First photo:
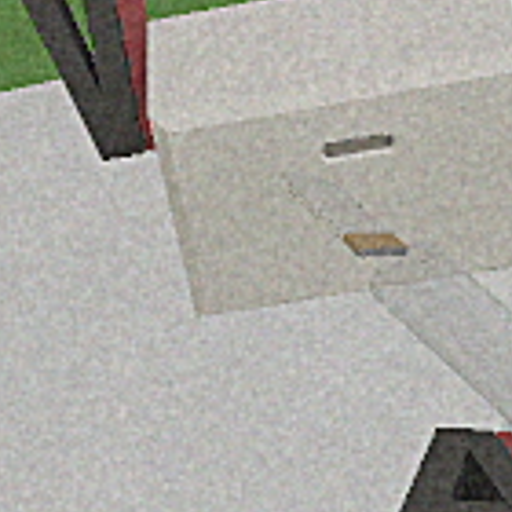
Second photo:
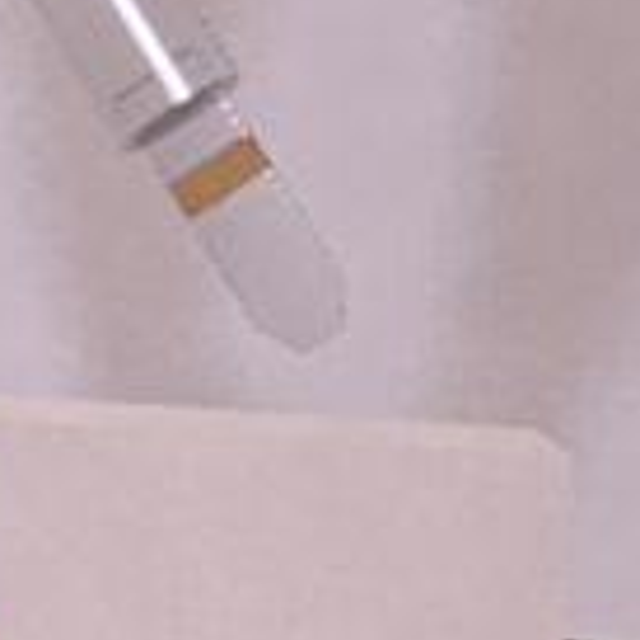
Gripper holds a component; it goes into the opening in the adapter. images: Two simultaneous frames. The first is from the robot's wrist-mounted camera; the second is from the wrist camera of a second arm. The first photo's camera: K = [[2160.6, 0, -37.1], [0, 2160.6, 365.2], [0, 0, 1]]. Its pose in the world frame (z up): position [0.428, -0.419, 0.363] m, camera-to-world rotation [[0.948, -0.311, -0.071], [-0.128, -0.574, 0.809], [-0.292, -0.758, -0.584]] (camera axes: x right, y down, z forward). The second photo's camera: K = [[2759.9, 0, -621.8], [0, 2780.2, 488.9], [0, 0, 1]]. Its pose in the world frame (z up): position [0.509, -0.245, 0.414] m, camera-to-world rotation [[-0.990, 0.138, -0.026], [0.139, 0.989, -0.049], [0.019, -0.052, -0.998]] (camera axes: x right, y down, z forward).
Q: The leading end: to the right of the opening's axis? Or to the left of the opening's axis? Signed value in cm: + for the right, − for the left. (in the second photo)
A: 0.59
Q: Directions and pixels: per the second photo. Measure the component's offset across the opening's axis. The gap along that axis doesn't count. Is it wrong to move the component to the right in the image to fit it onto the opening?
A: Yes
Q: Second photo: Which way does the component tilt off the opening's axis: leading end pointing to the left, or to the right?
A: right
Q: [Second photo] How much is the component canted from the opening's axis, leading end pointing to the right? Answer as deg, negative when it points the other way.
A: 33
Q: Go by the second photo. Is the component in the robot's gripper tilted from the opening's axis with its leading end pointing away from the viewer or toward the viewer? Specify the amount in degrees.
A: toward, 2°
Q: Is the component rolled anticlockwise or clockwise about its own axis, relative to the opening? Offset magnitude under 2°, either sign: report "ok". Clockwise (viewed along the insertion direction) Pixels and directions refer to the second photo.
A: clockwise
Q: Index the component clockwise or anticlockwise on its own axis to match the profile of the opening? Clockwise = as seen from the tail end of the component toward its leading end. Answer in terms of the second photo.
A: anticlockwise
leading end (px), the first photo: (296, 173)
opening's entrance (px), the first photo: (357, 147)
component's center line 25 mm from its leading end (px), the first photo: (471, 331)
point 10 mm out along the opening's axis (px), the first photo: (366, 209)
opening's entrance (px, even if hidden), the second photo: (215, 417)
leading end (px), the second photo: (324, 341)
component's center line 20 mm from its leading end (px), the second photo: (148, 63)
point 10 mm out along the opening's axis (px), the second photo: (223, 250)
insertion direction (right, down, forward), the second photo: [-0.07, 1.00, -0.05]
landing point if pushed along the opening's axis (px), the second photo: (320, 421)
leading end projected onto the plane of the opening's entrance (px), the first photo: (293, 144)
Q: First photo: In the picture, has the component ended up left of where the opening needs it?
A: Yes
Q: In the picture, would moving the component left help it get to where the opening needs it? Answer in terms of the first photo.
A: No
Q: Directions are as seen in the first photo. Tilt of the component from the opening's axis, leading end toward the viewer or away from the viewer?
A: toward
